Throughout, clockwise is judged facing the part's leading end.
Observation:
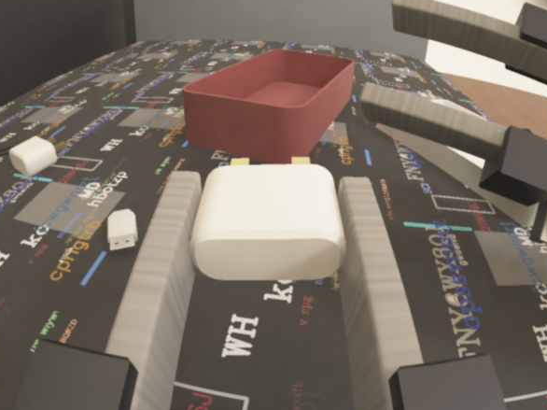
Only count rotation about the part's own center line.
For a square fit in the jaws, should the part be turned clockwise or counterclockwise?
counterclockwise
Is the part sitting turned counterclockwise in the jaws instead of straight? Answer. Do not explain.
no
